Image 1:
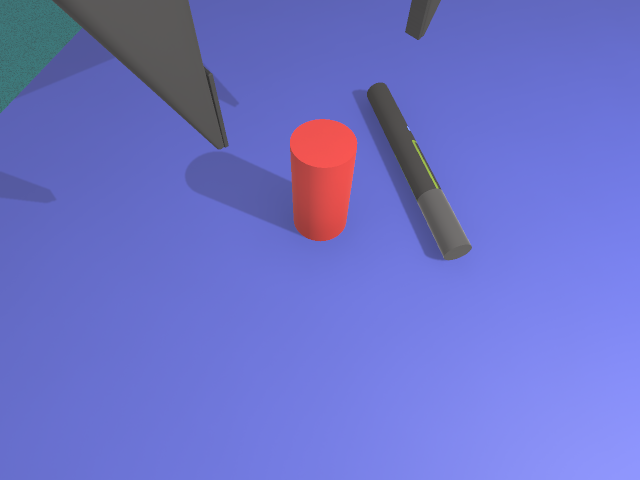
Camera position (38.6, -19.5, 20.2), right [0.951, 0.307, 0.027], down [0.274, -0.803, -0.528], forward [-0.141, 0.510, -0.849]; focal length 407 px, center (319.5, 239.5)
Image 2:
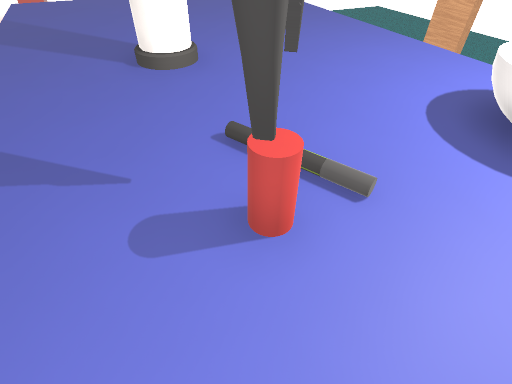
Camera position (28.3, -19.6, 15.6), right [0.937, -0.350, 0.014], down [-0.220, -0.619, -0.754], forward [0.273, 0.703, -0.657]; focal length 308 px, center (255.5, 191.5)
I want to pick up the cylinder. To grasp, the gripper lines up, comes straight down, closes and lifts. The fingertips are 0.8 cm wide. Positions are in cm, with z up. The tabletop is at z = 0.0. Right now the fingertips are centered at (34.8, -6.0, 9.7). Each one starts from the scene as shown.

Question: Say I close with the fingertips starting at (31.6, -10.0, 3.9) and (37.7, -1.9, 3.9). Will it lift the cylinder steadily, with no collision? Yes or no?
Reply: Yes

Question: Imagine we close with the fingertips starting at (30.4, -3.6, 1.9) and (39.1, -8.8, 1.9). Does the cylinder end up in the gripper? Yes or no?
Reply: Yes

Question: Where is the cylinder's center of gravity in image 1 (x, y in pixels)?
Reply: (321, 185)

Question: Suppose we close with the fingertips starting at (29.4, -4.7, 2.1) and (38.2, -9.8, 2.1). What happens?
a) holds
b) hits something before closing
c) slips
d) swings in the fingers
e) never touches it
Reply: c

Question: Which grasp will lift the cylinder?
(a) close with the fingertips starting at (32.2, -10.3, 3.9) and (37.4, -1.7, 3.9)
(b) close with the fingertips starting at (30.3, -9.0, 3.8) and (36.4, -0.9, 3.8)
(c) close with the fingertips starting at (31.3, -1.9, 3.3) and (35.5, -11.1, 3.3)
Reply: (a)

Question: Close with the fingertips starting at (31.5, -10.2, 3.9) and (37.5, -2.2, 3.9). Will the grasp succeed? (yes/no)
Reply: yes

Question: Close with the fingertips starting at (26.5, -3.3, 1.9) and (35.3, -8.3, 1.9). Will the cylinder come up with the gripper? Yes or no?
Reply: No

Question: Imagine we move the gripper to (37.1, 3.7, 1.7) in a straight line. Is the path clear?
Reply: No

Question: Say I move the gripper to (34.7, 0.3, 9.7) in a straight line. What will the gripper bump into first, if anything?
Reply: Nothing
